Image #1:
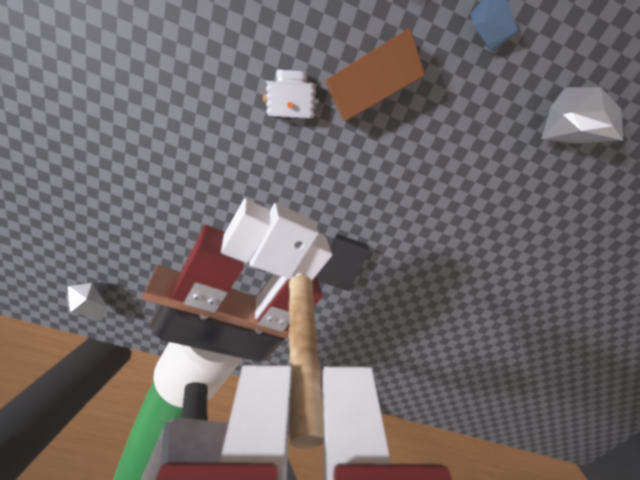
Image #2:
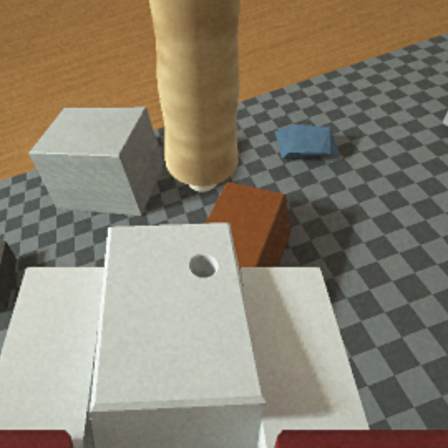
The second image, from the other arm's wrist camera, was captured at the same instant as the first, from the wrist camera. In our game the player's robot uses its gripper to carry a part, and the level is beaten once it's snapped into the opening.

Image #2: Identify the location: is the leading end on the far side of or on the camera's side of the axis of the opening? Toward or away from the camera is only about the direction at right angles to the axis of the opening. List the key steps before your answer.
Image #2: leading end at [202, 180], opening at [203, 265]
Image #1: leading end at [300, 276], opening at [299, 245]
Let g be the gap along the axis, d the offset away from image #2's camera, and s the offset to the right in image #2
s ≈ -0.6 mm
In image #2 it looks 11.0 mm out along the axis: 0.63 g + 0.77 d = 11.0
In image #1 it looks 13.2 mm out along the axis: 0.54 g - 0.53 d + 0.65 s = 13.2
Solving: g = 21.7 mm, d = -3.5 mm
Answer: Camera's side
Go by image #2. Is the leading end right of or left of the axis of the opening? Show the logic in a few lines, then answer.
Leading end at [202, 180], opening at [203, 265]
Gap along the axis ≈ 21.7 mm
Pushed straight in, it lands at [198, 283]
Its miss has a component of 3.8 px left
Scale that way ≈ 6.04 px/mm
Offset = 3.8 / 6.04 = 0.6 mm
Answer: Left
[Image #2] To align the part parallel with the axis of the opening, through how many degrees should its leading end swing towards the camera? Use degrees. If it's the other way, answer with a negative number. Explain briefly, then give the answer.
Leading end at [202, 180]
20 mm back along its center line: [197, 65]
If it were straight, that would be at [207, 53]
The difference has a component of 10.9 px towards the camera
At about 3.76 px/mm, that's 10.9 / 3.76 = 2.9 mm
Its rear end leans asin(2.9 / 20) = 8° that way, so its leading end points away from the camera
Answer: 8
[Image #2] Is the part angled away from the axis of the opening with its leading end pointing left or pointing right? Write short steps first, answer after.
Leading end at [202, 180]
20 mm back along its center line: [197, 65]
If it were straight, that would be at [207, 53]
The difference has a component of 8.6 px left
At about 8.41 px/mm, that's 8.6 / 8.41 = 1.0 mm
Its rear end leans asin(1.0 / 20) = 3° that way, so its leading end points right
Answer: Right
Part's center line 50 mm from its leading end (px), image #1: [305, 391]
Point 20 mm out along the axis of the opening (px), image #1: [305, 268]
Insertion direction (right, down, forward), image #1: [-0.19, -0.53, 0.83]
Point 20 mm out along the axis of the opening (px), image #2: [207, 173]
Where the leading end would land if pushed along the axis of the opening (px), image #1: [293, 249]
